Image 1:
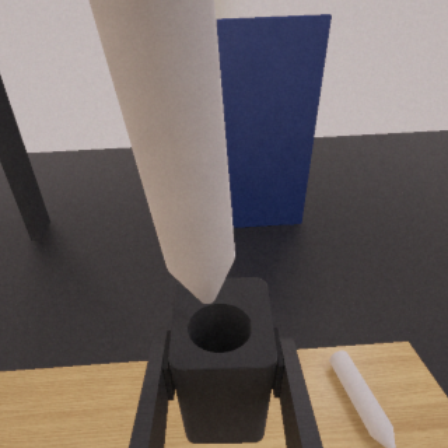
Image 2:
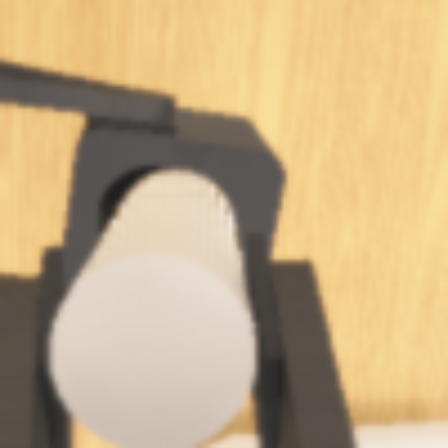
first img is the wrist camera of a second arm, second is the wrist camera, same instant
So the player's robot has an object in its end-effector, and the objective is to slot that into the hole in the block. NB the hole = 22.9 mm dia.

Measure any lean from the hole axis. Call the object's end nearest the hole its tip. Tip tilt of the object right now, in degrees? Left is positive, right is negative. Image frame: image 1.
-4°

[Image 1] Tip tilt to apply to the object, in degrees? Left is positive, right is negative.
+4°

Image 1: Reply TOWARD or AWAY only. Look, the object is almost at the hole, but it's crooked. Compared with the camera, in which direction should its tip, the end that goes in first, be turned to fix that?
TOWARD

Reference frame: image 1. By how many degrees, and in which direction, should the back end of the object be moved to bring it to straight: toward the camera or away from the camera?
4°, away from the camera

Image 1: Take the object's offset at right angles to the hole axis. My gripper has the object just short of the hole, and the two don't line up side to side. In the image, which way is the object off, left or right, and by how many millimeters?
Left, 3.7 mm

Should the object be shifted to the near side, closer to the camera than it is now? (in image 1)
Yes

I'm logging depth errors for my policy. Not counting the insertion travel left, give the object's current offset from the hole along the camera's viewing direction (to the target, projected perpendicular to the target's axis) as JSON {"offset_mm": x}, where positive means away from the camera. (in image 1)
{"offset_mm": 4.7}
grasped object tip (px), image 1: (207, 298)
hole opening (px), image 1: (219, 326)
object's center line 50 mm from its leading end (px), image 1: (181, 155)
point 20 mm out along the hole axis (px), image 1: (218, 285)
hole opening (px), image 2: (151, 220)
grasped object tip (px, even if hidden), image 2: (177, 215)
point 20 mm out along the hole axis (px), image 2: (152, 242)
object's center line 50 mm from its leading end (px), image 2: (170, 256)
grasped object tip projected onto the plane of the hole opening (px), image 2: (176, 205)
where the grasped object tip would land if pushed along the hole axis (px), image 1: (209, 317)

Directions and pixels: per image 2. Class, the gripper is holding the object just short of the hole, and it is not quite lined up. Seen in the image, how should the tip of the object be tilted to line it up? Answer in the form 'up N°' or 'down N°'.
up 5°
